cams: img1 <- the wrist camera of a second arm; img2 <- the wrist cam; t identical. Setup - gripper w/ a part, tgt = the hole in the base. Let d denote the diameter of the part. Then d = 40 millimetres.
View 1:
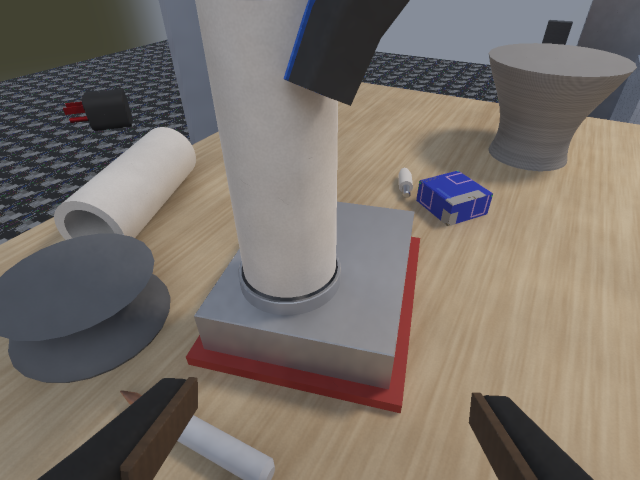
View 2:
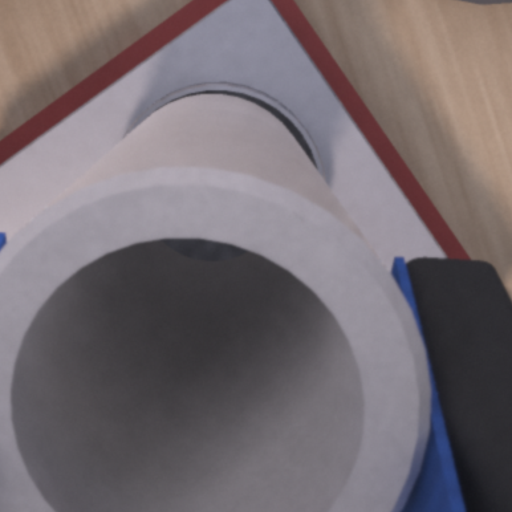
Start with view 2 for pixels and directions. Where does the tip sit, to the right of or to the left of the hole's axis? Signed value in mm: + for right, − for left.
-1.0
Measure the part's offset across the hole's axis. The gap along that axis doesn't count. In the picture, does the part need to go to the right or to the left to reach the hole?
It needs to go to the right.
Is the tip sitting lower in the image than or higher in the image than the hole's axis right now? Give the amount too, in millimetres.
0.5 mm higher
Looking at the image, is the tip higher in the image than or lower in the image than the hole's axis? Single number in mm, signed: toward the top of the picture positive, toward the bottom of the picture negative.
0.5
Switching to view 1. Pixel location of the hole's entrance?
(289, 265)
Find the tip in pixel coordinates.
(290, 264)
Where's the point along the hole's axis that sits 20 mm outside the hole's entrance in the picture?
(286, 229)
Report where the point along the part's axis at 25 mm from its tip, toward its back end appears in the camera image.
(286, 216)
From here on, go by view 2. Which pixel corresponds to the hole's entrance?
(216, 192)
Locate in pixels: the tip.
(211, 192)
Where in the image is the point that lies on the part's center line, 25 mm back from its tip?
(208, 217)
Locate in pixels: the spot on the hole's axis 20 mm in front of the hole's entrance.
(214, 212)
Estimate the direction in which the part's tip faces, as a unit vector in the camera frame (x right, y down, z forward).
[0.08, -0.15, 0.98]
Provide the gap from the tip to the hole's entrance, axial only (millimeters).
1.9
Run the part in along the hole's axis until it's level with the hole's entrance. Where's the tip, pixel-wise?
(211, 190)
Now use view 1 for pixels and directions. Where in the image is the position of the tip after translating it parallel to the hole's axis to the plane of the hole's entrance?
(290, 267)
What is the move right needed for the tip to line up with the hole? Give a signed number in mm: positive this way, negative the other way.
-0.2
